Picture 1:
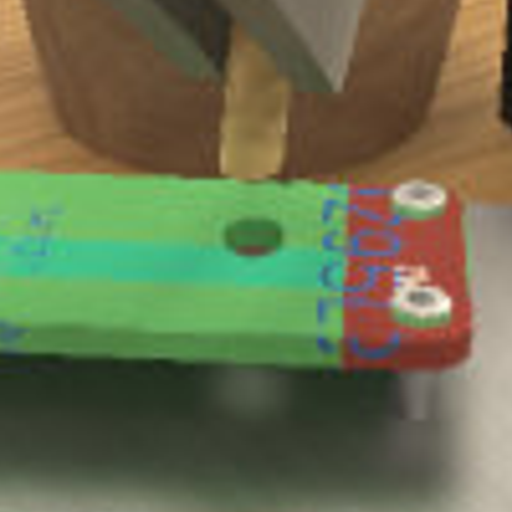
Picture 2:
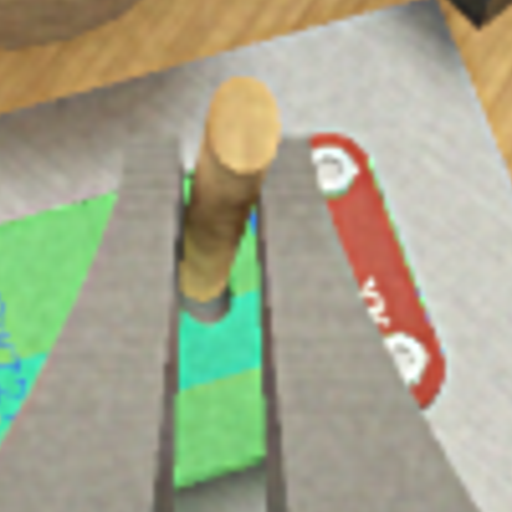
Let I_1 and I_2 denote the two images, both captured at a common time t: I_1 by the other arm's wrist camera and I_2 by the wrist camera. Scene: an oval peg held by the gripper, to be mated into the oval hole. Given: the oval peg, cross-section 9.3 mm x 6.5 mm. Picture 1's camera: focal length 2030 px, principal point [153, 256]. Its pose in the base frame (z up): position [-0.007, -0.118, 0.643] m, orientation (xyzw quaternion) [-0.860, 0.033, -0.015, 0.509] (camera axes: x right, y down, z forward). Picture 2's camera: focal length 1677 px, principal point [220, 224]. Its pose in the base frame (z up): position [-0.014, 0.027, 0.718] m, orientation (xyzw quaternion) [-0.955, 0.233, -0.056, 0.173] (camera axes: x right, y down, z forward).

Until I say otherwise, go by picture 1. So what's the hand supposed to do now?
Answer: Swing the oval peg's top 4 degrees to the left and 3 degrees further from the camera, pivoting on its lower end. Twist it 18 degrees anticlockwise, as seen from its top. Then guide it straight in.
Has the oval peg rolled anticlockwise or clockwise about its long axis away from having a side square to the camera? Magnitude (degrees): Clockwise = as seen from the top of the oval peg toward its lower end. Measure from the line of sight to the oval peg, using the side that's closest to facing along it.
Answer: Can't tell exactly from this view: probably between 43 degrees clockwise and 14 degrees clockwise. I'd look again from closer, or from another side.
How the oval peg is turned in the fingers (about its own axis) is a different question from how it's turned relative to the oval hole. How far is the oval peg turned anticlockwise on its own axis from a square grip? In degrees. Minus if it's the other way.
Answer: 0
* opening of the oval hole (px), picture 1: [253, 236]
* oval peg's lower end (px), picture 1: [251, 162]
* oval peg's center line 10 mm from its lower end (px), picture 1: [258, 80]
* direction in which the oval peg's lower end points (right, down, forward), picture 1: [-0.06, 0.85, 0.53]
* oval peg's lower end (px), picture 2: [201, 260]
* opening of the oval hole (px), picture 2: [202, 285]
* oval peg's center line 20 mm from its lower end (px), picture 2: [221, 197]
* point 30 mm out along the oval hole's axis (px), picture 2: [208, 187]
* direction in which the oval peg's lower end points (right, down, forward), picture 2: [-0.11, 0.33, 0.94]
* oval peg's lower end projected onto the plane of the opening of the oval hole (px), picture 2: [200, 288]
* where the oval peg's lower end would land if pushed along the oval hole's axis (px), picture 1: [250, 237]
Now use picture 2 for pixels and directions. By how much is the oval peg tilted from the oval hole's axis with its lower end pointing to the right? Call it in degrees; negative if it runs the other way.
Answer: -5
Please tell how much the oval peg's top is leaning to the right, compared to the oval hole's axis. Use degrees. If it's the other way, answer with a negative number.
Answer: 5
